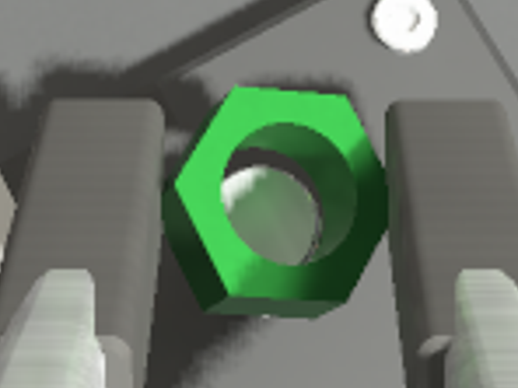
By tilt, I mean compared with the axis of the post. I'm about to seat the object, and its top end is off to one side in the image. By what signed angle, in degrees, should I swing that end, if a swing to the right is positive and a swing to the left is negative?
-16°
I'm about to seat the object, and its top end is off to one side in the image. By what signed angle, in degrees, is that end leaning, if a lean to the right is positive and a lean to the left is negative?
16°
